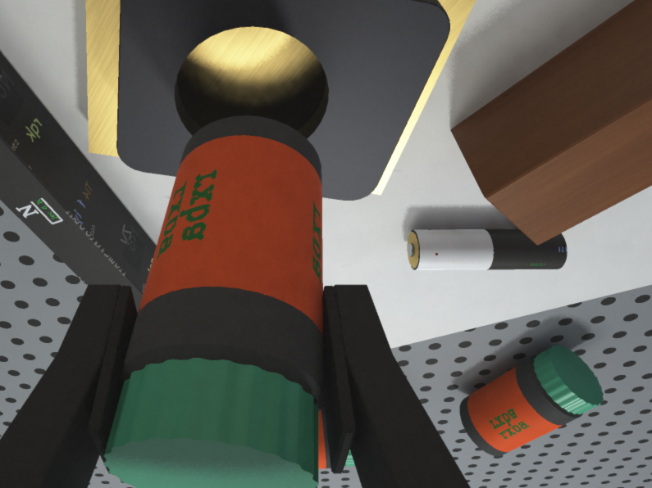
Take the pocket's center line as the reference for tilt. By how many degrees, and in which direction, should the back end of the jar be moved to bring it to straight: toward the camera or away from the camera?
3°, toward the camera
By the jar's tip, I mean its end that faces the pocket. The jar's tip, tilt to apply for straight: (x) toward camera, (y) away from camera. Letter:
y
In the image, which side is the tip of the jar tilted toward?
Right
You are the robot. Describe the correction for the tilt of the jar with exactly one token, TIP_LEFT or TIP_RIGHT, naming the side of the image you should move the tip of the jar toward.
TIP_LEFT
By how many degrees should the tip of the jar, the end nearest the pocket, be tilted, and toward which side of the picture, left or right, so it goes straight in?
5° to the left
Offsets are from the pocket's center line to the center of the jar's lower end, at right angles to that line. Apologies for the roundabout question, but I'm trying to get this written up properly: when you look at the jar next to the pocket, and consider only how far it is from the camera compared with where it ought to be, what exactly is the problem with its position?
It's too far from the camera
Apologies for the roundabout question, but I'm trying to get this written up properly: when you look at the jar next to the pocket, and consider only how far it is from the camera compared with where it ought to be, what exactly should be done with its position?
Move it closer to the camera
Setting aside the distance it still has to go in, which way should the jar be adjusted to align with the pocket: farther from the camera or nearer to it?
Nearer
